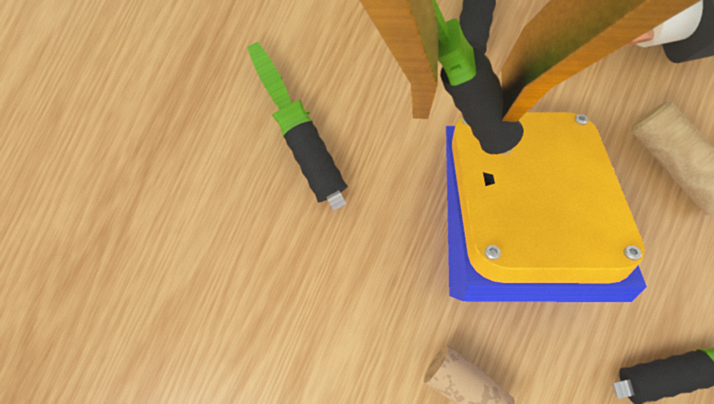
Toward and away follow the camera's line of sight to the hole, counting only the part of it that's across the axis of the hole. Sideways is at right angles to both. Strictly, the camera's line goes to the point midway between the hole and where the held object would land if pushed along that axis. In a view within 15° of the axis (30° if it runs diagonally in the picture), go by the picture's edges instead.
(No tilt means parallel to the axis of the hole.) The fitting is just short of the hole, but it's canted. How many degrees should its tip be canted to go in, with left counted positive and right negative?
+30°

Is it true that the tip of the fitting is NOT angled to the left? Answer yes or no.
yes

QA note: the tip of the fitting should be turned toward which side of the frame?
Left

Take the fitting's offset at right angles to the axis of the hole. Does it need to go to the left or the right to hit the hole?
left

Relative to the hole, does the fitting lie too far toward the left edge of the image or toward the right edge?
It lies too far toward the right edge.

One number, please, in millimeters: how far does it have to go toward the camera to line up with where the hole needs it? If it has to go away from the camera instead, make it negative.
-6.1 mm

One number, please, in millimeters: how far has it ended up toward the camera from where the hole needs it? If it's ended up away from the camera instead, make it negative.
+6.1 mm

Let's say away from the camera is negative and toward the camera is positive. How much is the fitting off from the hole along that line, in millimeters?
+6.1 mm
